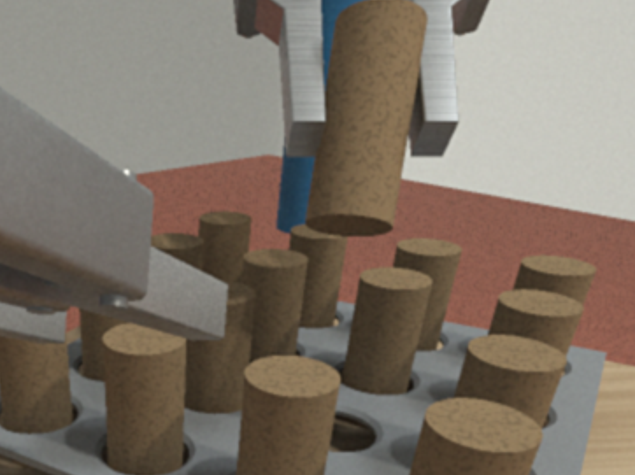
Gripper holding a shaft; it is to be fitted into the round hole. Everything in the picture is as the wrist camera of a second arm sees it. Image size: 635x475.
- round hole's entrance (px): [333, 426]
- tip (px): [348, 226]
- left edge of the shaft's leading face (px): [305, 223]
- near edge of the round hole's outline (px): [329, 448]
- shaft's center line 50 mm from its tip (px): [377, 43]
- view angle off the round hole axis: 60.6 degrees
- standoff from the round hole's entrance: 66 mm
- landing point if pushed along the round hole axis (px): [316, 423]

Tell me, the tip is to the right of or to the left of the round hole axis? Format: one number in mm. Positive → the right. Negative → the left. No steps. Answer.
-5

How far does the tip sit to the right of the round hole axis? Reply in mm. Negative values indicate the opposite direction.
-5

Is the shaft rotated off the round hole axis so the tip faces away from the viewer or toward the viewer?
toward

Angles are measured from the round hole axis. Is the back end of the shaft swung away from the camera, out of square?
Yes
